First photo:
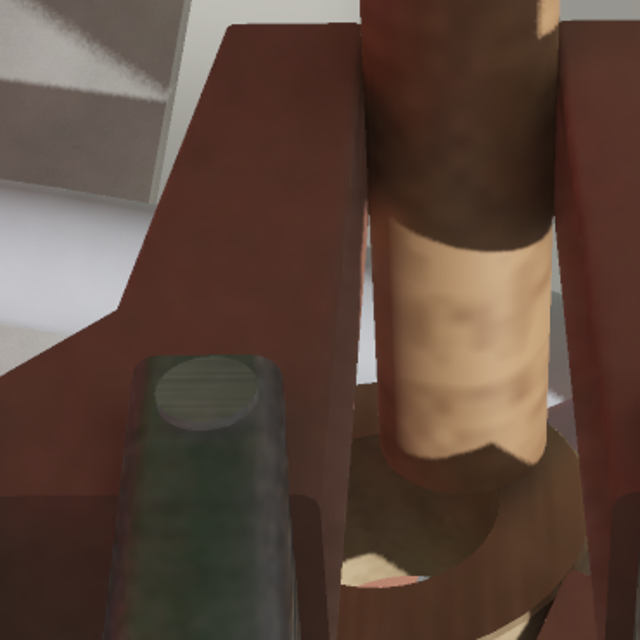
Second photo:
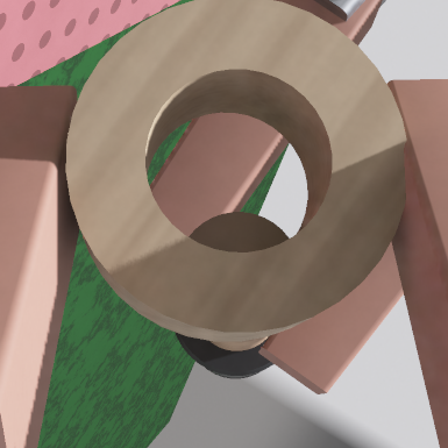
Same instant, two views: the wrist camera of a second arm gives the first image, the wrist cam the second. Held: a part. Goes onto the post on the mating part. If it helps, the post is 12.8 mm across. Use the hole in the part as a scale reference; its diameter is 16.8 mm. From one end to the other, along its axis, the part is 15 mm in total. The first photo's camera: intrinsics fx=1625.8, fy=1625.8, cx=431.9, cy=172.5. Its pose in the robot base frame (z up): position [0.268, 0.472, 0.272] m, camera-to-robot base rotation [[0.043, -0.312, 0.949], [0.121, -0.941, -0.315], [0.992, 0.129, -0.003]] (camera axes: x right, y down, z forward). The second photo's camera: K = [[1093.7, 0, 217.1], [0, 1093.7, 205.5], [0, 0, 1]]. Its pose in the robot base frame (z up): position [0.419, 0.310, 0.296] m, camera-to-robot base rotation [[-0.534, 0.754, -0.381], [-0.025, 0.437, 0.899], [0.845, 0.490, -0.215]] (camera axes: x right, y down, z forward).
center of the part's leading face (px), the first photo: (385, 505)
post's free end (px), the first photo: (462, 434)
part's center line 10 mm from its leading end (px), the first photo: (396, 604)
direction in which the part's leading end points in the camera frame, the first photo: [-0.07, -0.86, -0.50]
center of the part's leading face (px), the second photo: (226, 191)
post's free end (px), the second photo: (238, 273)
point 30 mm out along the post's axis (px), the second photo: (240, 234)
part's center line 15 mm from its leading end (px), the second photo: (239, 159)
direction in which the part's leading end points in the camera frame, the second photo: [-0.07, 0.18, 0.98]
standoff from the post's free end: 0.14 cm
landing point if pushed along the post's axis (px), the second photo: (226, 193)
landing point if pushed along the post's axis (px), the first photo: (385, 492)
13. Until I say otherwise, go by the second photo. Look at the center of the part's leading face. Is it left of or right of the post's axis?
left
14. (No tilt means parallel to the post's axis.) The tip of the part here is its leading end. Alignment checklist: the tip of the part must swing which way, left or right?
right
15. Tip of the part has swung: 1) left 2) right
1
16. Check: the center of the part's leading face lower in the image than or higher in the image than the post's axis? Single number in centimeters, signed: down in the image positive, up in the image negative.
-0.83
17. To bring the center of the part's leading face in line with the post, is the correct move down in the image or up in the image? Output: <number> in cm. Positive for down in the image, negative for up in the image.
0.83
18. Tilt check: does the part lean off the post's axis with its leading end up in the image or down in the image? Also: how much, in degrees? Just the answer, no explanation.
down, 1°
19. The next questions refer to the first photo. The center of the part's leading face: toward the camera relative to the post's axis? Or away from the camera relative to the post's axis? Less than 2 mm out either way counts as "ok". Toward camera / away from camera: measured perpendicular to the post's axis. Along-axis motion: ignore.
toward
